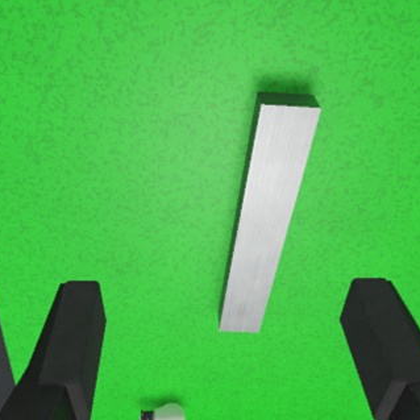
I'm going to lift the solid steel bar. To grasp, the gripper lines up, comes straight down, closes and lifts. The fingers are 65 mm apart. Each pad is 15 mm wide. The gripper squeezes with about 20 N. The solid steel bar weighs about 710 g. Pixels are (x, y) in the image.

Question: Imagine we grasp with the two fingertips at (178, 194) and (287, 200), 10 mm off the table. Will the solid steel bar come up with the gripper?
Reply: No
